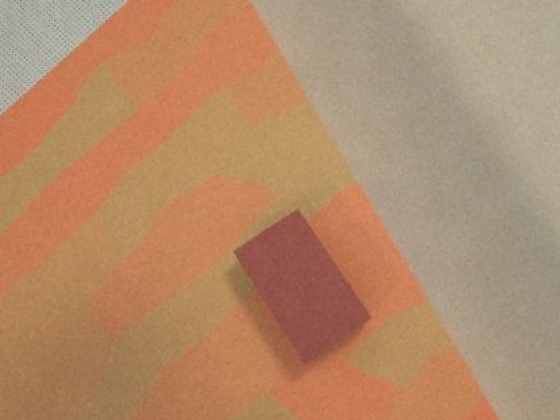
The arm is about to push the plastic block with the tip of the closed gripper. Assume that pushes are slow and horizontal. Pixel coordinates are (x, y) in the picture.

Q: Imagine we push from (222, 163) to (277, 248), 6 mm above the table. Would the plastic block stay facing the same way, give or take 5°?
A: Yes.

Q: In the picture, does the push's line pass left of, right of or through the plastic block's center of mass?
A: Through it

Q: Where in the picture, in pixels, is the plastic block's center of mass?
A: (303, 285)
